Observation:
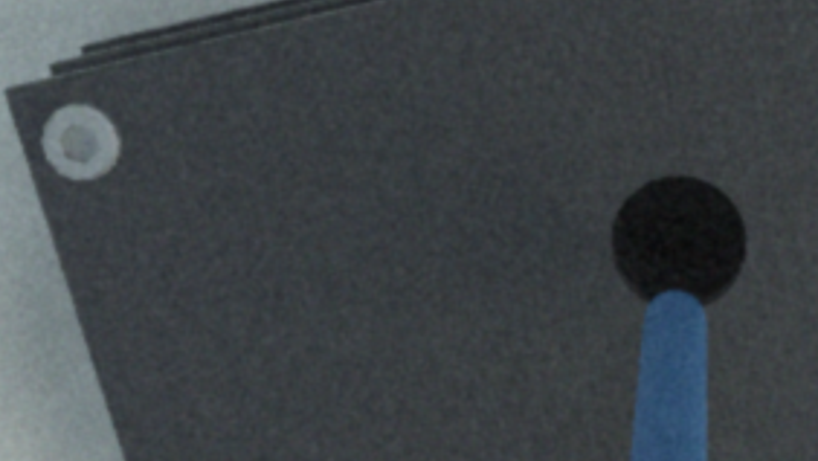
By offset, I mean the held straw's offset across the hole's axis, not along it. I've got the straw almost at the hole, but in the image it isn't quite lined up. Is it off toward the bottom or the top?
bottom
